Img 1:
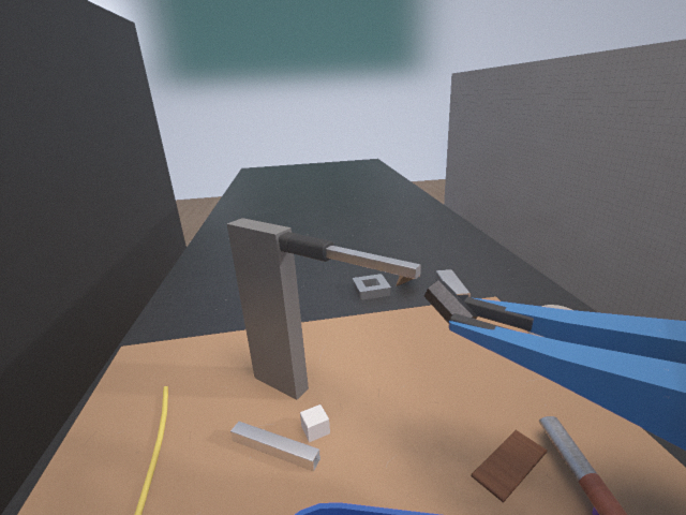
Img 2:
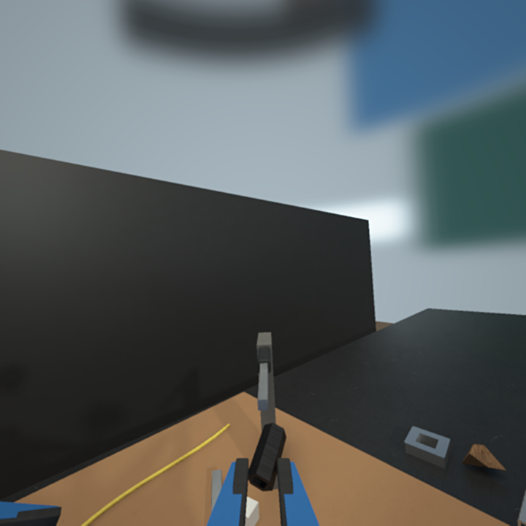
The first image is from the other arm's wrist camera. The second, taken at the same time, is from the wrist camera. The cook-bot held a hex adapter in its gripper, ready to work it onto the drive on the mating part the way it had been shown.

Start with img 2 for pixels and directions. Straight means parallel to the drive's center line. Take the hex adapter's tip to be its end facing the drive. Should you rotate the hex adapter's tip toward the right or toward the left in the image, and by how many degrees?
Toward the left, 19°

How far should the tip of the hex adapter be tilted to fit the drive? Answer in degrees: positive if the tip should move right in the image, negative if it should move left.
-19°

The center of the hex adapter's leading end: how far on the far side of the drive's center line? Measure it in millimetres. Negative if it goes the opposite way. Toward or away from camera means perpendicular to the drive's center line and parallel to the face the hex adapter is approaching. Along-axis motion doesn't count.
11.3

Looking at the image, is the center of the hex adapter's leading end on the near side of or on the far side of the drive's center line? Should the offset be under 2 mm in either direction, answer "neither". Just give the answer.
Far side

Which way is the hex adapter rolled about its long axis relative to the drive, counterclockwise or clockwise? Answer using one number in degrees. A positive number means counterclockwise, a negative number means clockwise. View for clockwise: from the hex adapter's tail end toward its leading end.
-24

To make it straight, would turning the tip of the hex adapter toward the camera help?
No

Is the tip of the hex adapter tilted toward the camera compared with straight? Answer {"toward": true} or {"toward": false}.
{"toward": true}

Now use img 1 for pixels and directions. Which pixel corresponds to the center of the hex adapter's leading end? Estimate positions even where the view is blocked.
(433, 288)

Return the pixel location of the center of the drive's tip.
(418, 271)

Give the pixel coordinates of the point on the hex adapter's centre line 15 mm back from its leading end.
(452, 308)

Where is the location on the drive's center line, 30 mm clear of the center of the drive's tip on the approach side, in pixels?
(474, 284)

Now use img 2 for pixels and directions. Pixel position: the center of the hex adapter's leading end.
(275, 430)

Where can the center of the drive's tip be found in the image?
(262, 404)

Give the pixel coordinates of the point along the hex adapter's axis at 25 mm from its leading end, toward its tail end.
(260, 479)

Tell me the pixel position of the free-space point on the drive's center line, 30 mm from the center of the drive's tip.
(261, 437)

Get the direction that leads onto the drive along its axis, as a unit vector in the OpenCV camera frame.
[0.02, 0.03, 1.00]

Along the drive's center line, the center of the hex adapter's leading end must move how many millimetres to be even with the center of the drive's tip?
6.5 mm

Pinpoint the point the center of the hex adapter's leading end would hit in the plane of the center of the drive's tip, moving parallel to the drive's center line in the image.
(275, 423)

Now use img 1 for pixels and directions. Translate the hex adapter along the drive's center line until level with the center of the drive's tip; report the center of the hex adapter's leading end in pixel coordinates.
(422, 285)
